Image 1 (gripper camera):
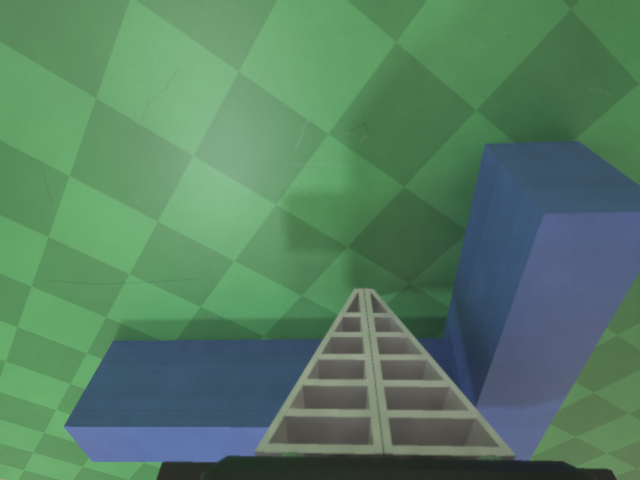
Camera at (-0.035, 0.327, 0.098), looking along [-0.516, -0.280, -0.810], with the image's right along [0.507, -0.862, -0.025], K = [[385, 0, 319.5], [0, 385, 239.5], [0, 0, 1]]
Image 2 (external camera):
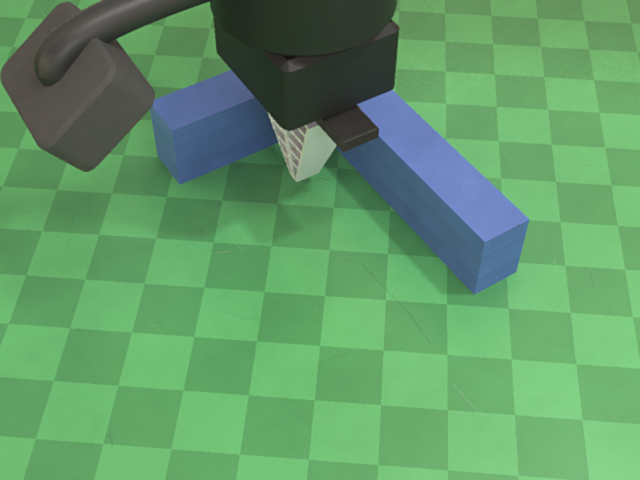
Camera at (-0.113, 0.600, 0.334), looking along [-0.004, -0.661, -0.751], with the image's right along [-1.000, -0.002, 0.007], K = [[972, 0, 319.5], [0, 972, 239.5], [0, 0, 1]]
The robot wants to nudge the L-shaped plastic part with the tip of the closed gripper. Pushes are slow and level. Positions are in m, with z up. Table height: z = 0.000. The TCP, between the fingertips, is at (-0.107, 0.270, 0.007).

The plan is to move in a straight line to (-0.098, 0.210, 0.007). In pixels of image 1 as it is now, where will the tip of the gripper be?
(515, 349)

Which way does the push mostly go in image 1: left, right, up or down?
right

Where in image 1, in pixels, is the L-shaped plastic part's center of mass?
(364, 369)

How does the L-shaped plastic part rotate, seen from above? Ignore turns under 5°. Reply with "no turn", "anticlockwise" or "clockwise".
clockwise
